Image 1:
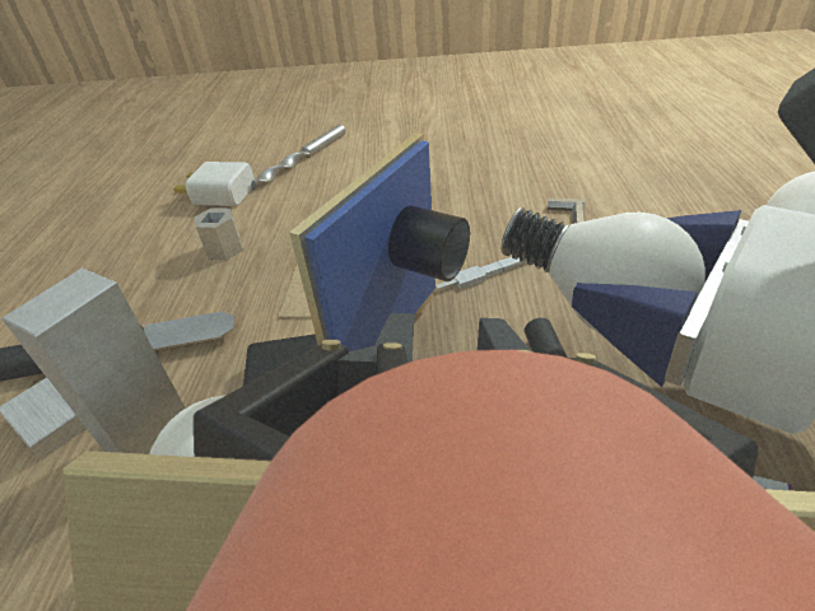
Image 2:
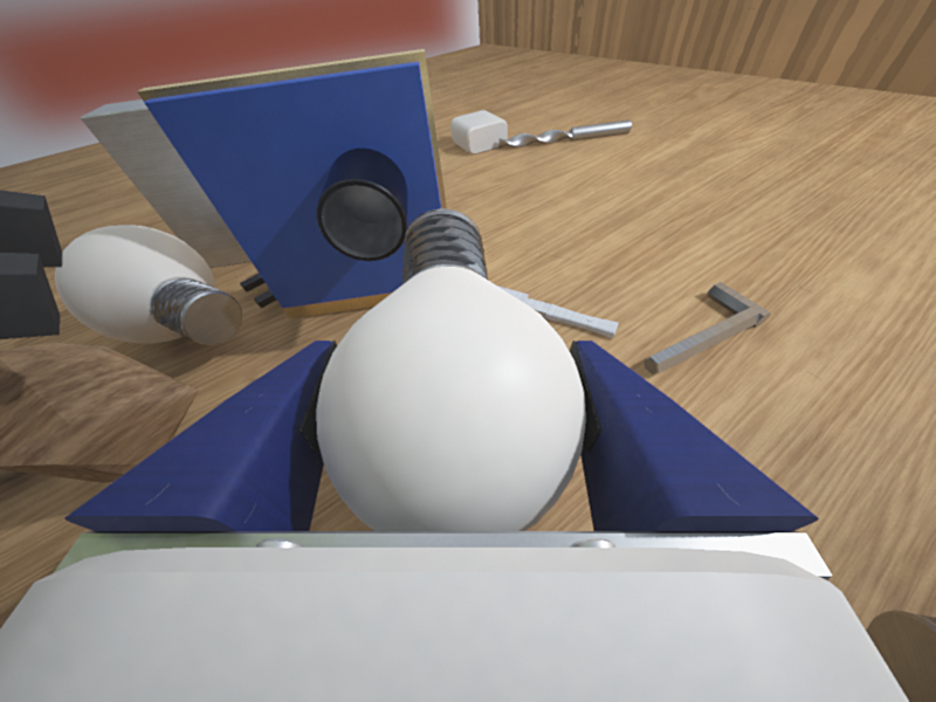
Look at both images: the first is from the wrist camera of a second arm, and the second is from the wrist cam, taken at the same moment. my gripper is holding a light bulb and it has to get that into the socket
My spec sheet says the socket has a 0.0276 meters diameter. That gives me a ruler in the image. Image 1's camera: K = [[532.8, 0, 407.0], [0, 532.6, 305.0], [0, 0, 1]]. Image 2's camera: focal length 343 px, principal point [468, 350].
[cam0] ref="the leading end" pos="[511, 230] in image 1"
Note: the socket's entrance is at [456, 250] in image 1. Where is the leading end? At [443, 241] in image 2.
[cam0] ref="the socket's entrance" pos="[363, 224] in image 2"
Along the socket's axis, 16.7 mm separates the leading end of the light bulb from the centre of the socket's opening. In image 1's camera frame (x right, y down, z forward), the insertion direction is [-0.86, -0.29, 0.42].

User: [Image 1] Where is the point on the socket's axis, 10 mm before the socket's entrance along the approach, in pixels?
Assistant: [475, 255]
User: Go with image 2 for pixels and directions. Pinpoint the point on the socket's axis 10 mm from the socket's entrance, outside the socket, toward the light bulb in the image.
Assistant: [360, 239]
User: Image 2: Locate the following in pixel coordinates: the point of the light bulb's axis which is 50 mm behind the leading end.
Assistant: [451, 372]
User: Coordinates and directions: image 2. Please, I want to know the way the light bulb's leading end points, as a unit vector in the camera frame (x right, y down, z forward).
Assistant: [-0.08, -0.83, 0.55]
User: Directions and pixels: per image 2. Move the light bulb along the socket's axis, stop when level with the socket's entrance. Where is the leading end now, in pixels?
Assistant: [440, 216]
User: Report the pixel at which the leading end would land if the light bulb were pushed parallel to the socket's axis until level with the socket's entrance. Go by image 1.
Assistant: [480, 223]
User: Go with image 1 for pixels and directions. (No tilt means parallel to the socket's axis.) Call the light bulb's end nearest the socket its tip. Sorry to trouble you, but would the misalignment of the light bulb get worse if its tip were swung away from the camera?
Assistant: No
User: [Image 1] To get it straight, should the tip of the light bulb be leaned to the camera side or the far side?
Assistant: Lean it 2° to the far side.
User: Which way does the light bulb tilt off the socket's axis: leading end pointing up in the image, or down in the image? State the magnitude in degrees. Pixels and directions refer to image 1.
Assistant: up, 8°
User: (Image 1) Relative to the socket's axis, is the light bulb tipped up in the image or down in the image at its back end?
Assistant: down
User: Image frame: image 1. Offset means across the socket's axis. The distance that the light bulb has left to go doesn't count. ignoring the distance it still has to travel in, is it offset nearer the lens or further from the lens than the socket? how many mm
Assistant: further from the lens, 23.1 mm
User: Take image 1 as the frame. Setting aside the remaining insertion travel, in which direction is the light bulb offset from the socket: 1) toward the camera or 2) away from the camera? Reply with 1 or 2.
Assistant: 2
